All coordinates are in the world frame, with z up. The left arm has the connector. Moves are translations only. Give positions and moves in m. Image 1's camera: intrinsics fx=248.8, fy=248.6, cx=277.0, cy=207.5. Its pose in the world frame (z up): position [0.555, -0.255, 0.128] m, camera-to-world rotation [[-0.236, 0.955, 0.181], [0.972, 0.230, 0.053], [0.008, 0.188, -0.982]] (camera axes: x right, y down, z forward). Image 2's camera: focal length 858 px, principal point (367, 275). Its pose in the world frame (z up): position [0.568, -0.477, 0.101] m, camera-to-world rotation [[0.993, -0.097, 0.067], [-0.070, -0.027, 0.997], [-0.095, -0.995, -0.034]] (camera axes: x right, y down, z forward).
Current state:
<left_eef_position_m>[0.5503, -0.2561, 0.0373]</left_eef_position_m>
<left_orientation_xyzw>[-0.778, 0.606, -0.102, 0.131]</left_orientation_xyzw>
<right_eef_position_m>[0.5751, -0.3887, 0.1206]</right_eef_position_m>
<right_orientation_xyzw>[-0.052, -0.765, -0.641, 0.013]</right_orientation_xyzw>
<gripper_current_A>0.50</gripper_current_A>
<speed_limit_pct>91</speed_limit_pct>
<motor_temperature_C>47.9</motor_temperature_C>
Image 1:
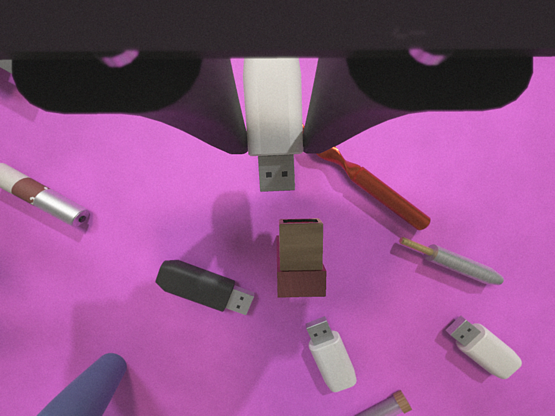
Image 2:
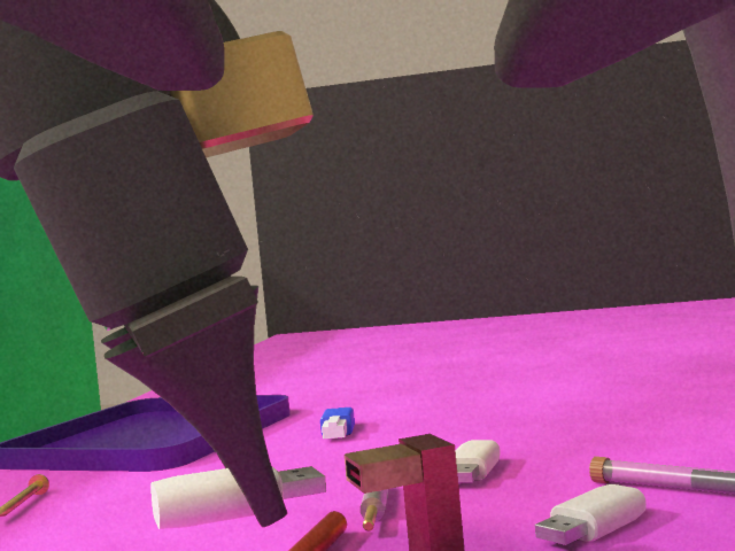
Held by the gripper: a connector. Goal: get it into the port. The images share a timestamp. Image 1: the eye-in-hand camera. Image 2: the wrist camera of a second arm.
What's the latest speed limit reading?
91%

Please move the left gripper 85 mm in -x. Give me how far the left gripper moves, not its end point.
[-0.0850, 0.0000, 0.0000]
